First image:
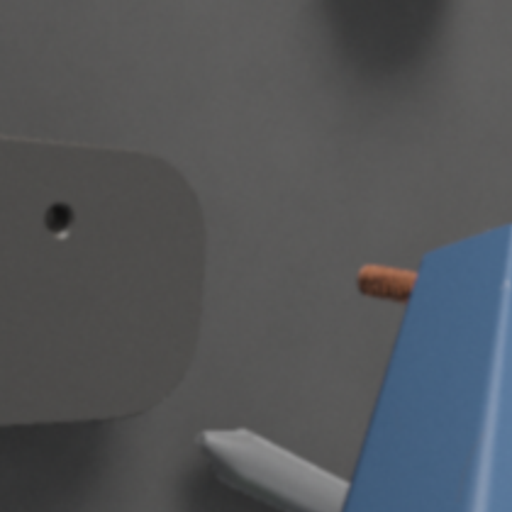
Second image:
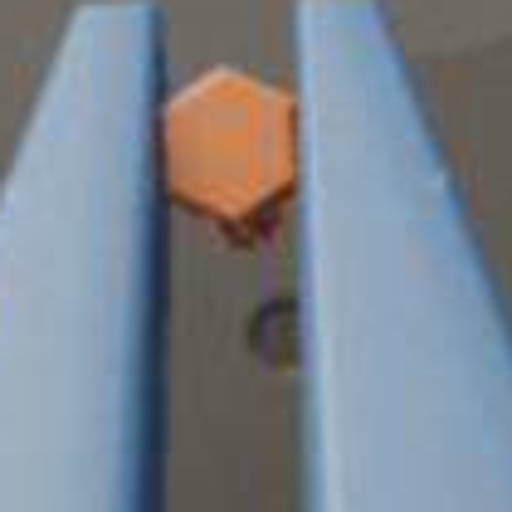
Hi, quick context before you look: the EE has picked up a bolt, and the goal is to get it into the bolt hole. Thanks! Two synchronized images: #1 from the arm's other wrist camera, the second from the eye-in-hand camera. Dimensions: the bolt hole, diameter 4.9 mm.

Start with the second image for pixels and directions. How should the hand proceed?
It's lined up and straight, so slide it straight in.
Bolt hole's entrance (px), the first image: (59, 220)
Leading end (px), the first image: (367, 280)
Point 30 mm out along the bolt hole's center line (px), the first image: (157, 241)
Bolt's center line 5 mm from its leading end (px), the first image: (396, 286)
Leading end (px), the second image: (247, 214)
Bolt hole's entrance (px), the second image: (286, 335)
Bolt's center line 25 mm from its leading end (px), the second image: (228, 147)
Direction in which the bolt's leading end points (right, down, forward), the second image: [0.01, 0.32, 0.95]
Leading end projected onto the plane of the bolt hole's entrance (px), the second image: (284, 332)
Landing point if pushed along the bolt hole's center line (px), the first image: (59, 218)
